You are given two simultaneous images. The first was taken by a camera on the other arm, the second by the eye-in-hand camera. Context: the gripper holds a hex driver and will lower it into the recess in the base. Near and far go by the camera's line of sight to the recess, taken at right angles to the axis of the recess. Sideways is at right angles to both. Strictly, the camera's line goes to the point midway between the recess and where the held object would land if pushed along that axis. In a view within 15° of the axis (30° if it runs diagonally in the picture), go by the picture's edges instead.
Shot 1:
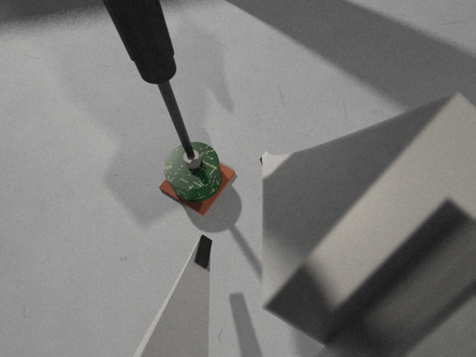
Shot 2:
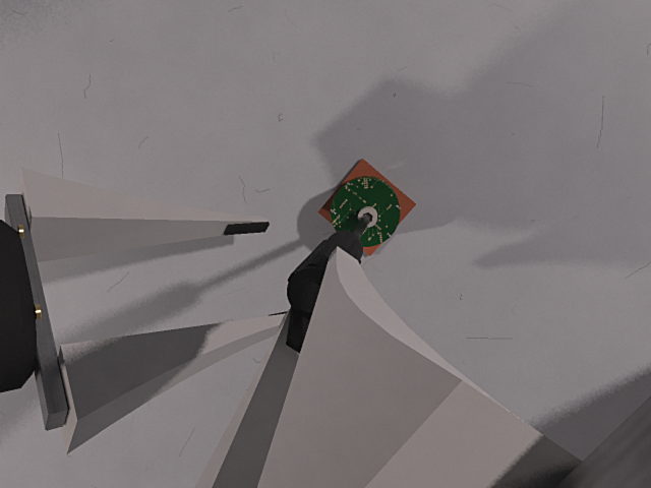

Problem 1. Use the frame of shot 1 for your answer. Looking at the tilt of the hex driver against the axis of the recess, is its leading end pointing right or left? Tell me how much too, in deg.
0°

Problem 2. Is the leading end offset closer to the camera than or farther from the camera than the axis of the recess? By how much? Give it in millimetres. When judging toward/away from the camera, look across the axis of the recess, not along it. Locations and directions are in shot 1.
Closer, 1 mm

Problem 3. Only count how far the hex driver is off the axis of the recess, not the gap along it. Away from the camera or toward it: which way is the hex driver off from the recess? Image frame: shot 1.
toward

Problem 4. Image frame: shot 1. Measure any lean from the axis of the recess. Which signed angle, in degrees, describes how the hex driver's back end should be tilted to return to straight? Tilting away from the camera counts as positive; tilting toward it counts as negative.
+5°

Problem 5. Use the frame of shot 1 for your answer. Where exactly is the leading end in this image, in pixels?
x=190, y=154

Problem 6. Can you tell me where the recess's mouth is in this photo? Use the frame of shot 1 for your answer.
x=191, y=156

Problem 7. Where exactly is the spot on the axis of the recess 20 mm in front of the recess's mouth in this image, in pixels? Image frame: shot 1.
x=183, y=136

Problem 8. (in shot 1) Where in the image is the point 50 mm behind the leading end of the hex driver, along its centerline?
x=169, y=100

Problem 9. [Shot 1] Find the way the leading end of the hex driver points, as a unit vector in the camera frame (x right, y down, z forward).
[0.02, 0.40, 0.91]

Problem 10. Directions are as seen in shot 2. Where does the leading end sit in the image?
x=365, y=219

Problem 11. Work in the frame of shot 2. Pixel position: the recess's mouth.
x=367, y=217

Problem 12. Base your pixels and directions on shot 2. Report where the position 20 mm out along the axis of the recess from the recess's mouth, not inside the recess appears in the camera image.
x=366, y=223

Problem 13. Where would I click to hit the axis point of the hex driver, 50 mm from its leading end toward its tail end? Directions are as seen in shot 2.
x=351, y=239

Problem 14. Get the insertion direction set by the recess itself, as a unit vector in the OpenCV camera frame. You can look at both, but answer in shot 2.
[0.11, -0.19, 0.97]

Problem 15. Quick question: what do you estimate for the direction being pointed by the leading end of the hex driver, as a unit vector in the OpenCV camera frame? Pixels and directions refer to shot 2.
[0.20, -0.21, 0.96]

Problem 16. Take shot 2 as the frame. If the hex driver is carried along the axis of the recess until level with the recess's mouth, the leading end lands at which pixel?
x=365, y=218

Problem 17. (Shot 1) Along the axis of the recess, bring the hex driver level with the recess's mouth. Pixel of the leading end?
x=191, y=157

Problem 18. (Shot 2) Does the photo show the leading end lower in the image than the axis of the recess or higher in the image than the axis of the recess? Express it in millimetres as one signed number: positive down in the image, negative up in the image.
0

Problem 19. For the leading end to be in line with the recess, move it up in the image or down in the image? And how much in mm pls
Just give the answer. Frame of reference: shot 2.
0 mm

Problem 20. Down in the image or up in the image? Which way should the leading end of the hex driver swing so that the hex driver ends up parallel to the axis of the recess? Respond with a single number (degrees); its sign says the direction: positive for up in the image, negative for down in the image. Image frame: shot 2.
-1
